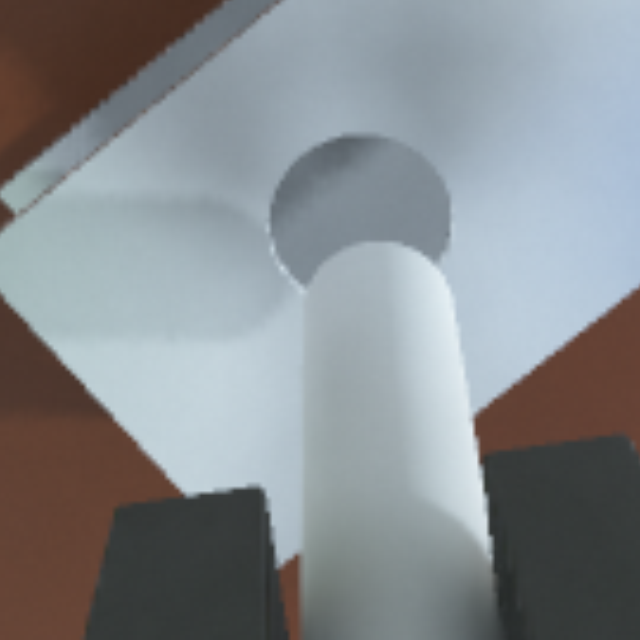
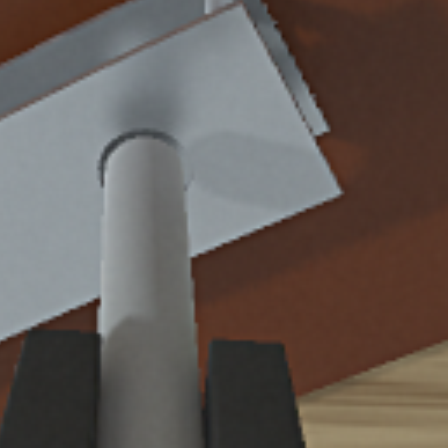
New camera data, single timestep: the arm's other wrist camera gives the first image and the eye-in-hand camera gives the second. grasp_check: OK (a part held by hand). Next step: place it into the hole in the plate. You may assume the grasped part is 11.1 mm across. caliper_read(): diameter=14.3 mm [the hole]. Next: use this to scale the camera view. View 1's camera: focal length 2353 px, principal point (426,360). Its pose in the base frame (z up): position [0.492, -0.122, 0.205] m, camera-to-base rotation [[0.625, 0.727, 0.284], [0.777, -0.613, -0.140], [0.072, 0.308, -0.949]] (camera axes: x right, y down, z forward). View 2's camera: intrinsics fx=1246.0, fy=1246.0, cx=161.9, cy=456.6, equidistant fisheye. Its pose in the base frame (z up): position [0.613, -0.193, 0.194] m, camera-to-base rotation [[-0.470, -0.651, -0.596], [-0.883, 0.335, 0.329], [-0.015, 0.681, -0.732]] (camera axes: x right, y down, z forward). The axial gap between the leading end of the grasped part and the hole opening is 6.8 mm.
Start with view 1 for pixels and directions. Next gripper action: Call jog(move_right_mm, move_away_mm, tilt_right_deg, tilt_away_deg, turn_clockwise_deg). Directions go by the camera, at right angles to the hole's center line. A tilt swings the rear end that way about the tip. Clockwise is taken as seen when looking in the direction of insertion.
jog(-0.1, -4.5, 2, -3, 0)
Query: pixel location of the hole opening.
(361,225)
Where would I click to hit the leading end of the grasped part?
(377,305)
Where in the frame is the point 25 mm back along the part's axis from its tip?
(387,437)
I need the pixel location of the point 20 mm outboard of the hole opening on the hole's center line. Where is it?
(374,298)
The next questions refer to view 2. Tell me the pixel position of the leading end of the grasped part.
(144,167)
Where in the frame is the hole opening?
(145,170)
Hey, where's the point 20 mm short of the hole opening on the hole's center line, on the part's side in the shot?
(141,243)
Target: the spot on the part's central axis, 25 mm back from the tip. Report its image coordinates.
(145,255)
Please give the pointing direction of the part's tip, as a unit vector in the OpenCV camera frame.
[-0.02, -0.64, 0.77]
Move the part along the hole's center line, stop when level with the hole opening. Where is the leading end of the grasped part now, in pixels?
(145,144)
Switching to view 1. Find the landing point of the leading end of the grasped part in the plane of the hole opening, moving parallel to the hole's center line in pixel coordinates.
(372,280)
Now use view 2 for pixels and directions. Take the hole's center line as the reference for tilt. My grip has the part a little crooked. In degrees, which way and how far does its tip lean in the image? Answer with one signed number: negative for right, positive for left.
1.9°
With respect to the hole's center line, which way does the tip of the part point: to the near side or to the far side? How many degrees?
Far side, 3.2°
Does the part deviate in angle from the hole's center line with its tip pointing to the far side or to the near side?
Far side
